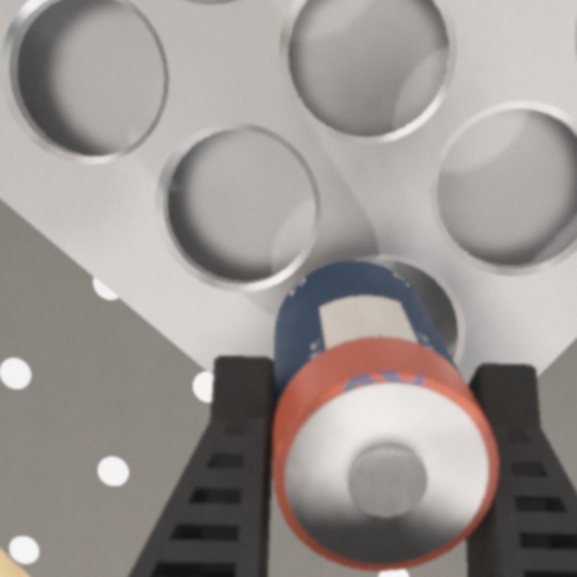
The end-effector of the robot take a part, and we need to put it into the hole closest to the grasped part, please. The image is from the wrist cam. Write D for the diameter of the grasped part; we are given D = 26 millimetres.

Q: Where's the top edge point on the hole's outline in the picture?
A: (384, 261)
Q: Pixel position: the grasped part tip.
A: (351, 334)
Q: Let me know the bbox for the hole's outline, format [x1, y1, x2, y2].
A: [308, 261, 458, 406]
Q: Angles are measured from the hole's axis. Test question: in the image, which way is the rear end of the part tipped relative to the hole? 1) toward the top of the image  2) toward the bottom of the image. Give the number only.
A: 2
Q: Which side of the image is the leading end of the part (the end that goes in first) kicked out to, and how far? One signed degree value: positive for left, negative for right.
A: 7°
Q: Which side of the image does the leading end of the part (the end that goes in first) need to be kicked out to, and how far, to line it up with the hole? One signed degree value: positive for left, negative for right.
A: -7°
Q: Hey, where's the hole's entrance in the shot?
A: (382, 335)
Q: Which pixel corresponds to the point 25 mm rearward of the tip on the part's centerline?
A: (365, 392)
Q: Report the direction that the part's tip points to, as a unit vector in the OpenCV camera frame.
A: [-0.05, -0.35, 0.94]
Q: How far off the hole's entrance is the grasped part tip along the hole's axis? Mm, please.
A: Can't tell exactly when looking along the axis: roughly 0 to 17 mm. A side view would settle it.
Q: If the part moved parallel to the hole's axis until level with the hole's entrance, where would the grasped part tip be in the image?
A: (353, 321)
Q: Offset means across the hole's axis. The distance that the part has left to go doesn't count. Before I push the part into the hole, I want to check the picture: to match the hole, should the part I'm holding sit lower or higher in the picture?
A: lower
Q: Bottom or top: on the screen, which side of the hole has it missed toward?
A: top
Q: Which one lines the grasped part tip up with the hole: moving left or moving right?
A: Right
